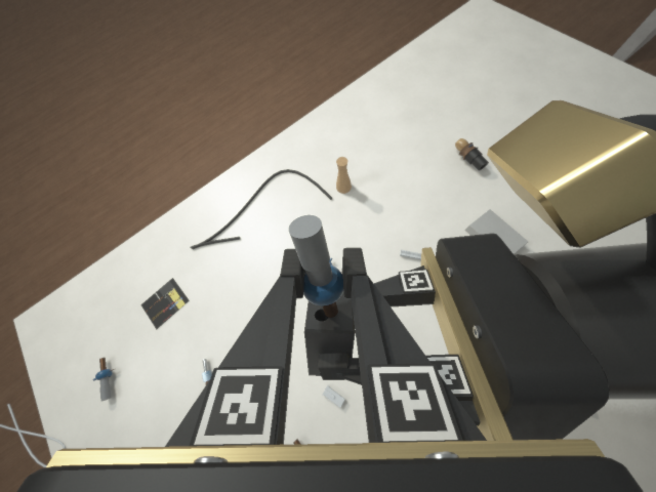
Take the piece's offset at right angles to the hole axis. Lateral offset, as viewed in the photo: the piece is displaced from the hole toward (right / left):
Right
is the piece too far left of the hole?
no
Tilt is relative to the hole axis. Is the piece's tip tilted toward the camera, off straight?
No.
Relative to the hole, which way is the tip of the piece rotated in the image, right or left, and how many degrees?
Right, 9 degrees
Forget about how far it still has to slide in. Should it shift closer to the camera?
Yes
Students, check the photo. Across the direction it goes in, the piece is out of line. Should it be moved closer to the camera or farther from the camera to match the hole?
Closer
